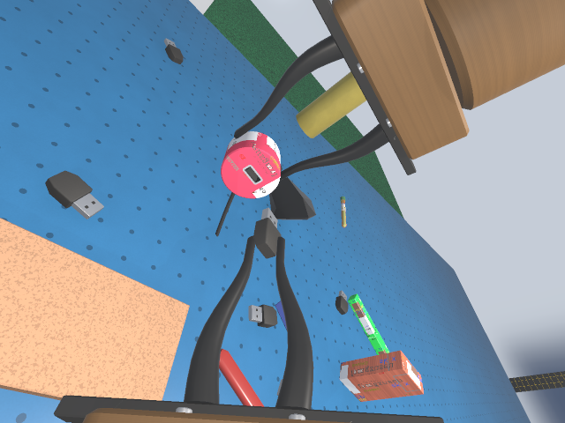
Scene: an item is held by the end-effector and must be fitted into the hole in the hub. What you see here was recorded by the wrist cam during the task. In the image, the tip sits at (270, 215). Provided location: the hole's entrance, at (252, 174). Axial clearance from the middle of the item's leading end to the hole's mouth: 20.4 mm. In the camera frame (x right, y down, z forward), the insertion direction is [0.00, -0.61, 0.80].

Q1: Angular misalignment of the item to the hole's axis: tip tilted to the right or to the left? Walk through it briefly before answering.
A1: Tip at (270, 215)
30 mm back along its center line: (266, 251)
If it were straight, that would be at (268, 249)
The difference has a component of 2.7 px to the left
At about 1.83 px/mm, that's 2.7 / 1.83 = 1.5 mm
Its back end leans asin(1.5 / 30) = 3° that way, so its tip points to the right
=> Right

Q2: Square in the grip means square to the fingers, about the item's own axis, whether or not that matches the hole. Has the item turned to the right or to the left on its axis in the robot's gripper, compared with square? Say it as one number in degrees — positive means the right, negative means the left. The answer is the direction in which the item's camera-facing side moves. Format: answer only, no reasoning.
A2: -26

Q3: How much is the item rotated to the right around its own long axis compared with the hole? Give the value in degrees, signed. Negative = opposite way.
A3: 5

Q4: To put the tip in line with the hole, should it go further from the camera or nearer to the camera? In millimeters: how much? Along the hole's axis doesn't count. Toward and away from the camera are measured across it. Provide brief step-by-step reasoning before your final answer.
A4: Tip at (270, 215), hole at (252, 174)
Gap along the axis ≈ 20.4 mm
Pushed straight in, it lands at (270, 196)
Its miss has a component of 19.7 px further from the camera
Scale that way ≈ 1.25 px/mm
Offset = 19.7 / 1.25 = 15.8 mm
=> 15.8 mm nearer

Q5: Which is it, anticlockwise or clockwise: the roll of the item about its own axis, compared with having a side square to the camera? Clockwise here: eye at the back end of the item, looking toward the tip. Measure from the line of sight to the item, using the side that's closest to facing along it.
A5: Anticlockwise

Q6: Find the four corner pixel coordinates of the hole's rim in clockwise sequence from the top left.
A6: (244, 169), (250, 166), (261, 180), (255, 183)

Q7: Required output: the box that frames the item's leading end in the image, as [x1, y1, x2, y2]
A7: [262, 207, 277, 222]

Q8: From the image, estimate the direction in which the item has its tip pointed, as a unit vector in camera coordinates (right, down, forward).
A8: [0.06, -0.63, 0.77]
